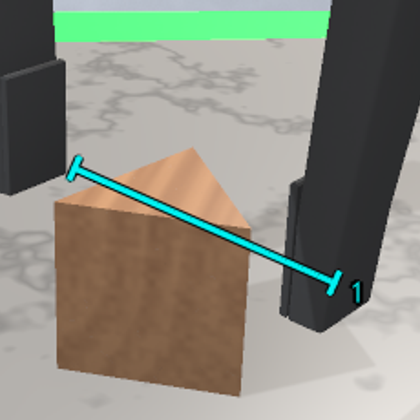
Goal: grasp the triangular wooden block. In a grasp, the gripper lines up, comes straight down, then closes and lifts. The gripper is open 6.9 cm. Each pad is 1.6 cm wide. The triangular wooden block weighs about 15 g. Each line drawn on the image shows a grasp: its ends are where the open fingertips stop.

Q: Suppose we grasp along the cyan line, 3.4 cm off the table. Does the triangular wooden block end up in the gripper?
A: Yes.
